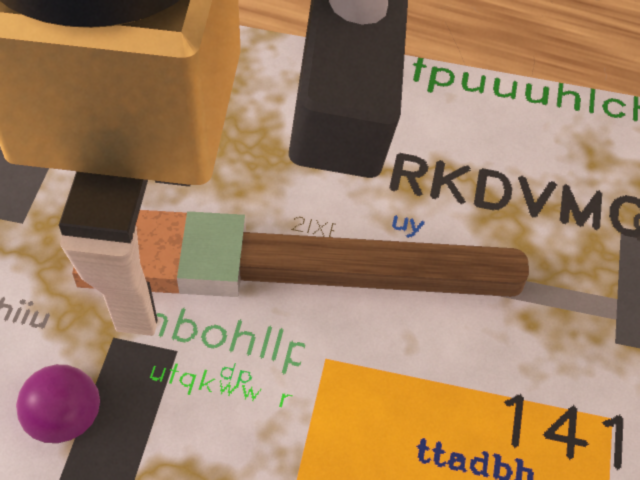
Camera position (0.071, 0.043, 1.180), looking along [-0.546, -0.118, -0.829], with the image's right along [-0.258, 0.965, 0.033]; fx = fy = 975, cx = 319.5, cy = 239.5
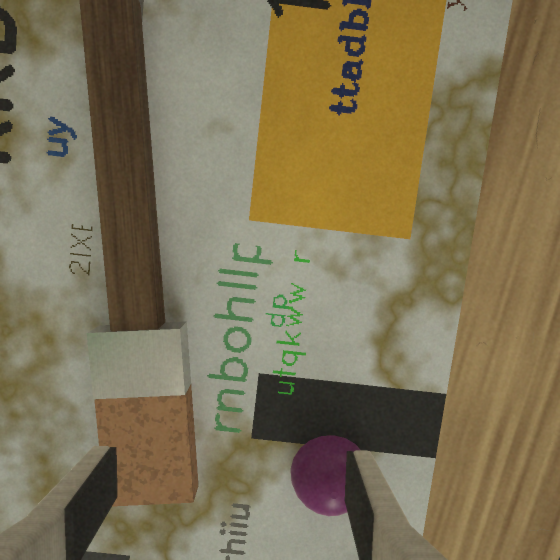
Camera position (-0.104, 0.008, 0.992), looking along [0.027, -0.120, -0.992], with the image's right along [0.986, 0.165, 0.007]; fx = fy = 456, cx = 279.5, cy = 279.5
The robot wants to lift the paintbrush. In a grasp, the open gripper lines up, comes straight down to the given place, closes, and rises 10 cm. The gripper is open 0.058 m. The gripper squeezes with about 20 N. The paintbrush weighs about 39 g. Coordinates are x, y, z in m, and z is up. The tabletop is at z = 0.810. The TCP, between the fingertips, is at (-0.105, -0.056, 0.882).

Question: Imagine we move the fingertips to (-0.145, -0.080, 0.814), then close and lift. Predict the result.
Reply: It's held firmly, and lifts cleanly.

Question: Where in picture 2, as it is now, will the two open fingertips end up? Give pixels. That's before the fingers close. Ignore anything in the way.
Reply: (70, 421) and (213, 424)
